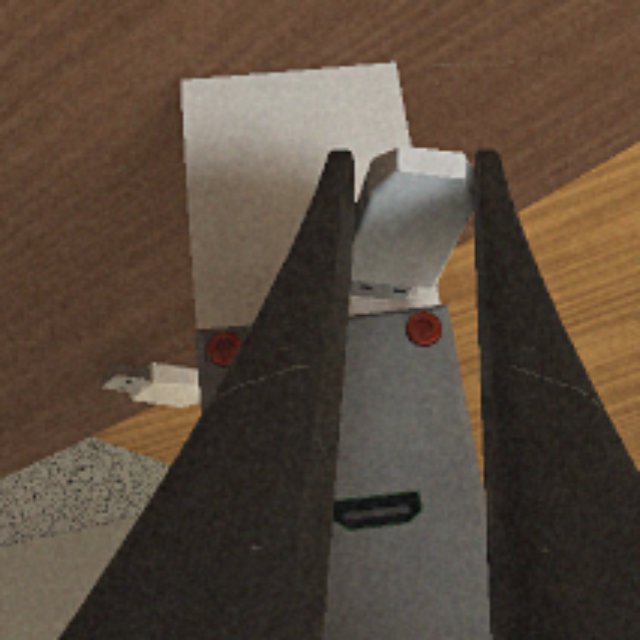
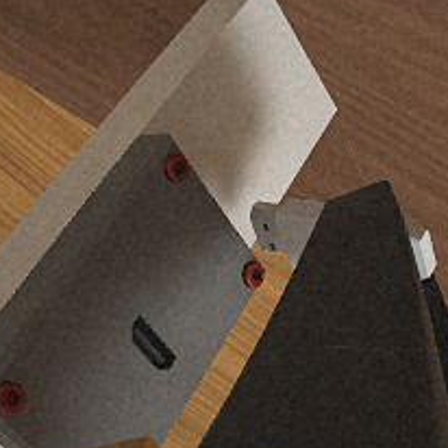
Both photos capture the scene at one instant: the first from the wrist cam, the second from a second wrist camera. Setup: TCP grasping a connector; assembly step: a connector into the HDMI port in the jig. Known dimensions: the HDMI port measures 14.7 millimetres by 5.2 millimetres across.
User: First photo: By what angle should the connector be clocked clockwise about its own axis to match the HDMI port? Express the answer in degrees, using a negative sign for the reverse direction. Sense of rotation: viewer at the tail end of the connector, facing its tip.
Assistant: -9.4
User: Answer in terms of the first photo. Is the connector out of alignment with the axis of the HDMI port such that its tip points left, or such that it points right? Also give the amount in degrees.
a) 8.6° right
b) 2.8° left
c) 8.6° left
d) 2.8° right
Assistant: c
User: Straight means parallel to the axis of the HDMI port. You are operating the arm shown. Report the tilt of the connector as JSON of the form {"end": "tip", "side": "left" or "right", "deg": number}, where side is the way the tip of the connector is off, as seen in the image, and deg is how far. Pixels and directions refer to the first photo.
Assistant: {"end": "tip", "side": "left", "deg": 8.6}
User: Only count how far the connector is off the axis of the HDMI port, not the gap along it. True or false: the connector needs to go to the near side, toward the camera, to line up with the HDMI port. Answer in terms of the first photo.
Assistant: True
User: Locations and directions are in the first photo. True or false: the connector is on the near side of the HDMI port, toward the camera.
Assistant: False
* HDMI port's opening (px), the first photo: [376, 511]
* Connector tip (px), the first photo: [378, 288]
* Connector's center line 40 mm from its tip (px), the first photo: [425, 178]
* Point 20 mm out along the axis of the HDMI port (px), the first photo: [380, 478]
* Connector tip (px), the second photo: [259, 229]
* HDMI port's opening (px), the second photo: [152, 346]
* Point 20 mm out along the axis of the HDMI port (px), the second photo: [218, 358]
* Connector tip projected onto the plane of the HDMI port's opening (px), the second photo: [253, 228]
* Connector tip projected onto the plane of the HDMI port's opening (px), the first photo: [378, 293]
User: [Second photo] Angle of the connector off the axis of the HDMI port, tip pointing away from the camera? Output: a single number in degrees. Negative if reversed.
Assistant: -6.7
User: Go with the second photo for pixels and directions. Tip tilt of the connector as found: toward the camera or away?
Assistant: As found, the tip is tilted 6.7° toward the camera.
